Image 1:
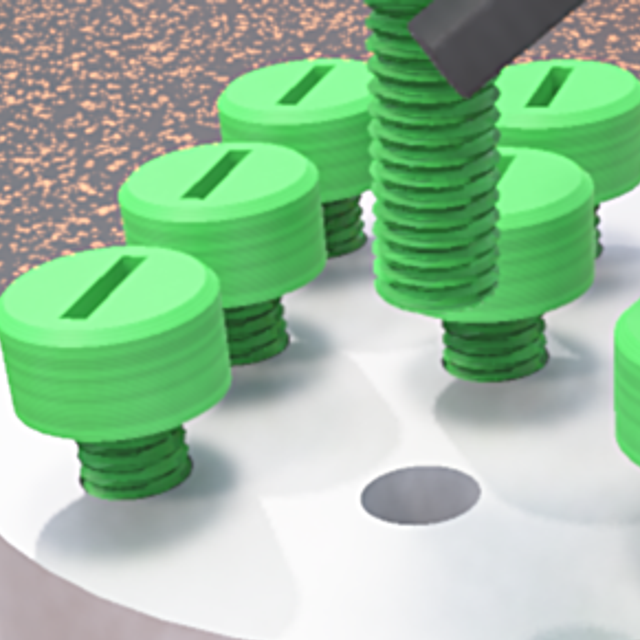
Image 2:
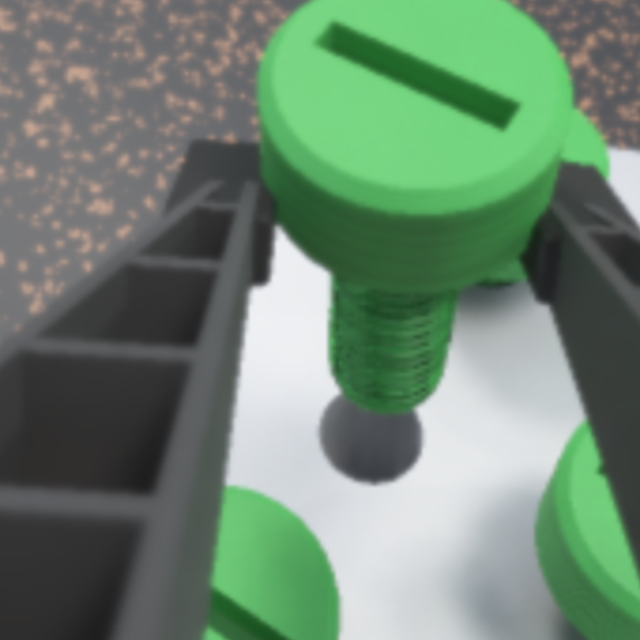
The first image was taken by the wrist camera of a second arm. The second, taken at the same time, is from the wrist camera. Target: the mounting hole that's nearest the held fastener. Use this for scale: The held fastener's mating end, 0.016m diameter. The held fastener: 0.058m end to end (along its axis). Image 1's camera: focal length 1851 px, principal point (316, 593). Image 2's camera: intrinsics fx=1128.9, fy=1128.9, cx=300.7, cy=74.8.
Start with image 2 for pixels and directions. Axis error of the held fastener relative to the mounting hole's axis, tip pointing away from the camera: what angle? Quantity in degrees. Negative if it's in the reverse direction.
3
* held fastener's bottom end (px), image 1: (436, 288)
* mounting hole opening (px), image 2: (371, 433)
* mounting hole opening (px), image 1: (420, 494)

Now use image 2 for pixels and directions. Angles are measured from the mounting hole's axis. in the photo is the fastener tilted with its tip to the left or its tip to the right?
right

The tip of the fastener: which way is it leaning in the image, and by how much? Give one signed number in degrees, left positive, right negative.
-2°
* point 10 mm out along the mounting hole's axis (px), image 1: (415, 428)
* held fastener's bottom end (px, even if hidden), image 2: (386, 361)
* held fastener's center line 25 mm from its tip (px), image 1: (434, 95)
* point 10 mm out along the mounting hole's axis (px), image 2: (376, 402)
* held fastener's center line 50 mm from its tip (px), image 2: (409, 127)
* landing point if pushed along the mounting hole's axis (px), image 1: (450, 490)
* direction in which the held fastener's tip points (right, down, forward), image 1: [0.05, 0.82, 0.57]

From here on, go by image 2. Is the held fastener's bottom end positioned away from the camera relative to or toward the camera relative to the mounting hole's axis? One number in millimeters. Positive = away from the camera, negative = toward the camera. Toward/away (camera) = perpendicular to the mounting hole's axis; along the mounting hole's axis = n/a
-4.1

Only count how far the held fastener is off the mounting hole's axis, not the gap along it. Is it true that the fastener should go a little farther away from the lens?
Yes
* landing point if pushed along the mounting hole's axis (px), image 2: (368, 458)
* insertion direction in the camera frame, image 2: [-0.04, 0.69, 0.72]

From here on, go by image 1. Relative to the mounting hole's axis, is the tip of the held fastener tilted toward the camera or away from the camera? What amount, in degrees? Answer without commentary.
away, 2°

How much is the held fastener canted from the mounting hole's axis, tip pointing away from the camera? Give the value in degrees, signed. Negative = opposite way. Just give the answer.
2
